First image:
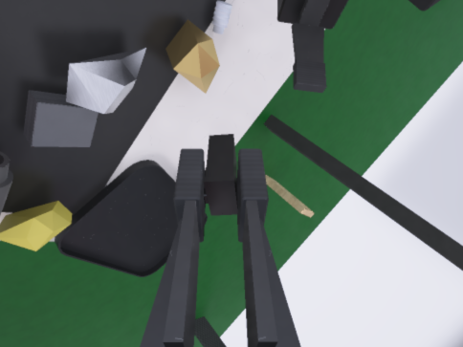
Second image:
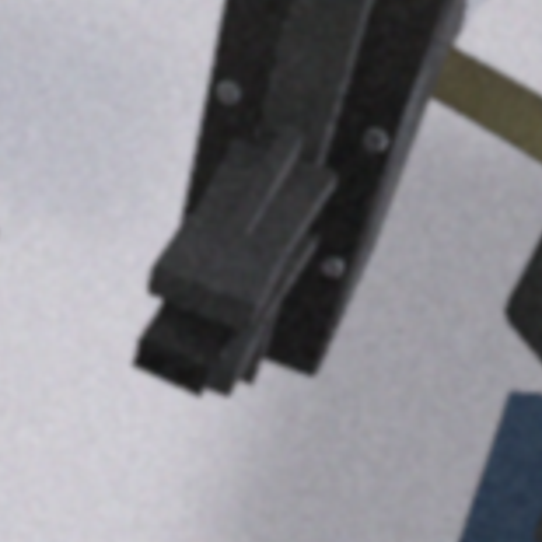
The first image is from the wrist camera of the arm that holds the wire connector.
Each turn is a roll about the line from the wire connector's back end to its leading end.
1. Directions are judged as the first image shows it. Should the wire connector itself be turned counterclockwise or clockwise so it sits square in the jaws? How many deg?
6 degrees clockwise
